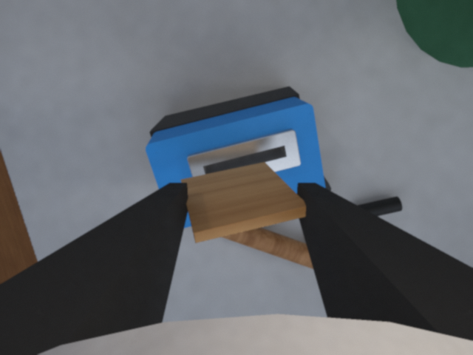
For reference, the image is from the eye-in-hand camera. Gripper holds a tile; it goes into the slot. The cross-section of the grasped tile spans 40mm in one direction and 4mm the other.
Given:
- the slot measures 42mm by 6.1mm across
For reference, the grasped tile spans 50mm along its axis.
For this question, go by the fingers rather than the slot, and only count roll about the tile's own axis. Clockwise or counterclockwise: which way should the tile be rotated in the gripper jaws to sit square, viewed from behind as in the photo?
Clockwise
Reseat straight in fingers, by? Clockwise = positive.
+8°
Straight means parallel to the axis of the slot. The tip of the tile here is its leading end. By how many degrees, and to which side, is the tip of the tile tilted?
7° to the left
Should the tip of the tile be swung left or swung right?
It should be swung right.
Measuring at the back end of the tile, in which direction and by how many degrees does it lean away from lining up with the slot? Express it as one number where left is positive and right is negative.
-7°
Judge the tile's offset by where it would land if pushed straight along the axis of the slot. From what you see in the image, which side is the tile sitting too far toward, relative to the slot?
The left
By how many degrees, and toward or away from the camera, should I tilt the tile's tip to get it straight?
3 degrees, away from the camera.
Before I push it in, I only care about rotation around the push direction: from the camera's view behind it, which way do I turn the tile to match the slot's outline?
Counterclockwise
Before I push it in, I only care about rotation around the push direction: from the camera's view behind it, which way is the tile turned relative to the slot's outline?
Clockwise
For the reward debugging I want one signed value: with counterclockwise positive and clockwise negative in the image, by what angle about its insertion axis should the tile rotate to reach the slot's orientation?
6°
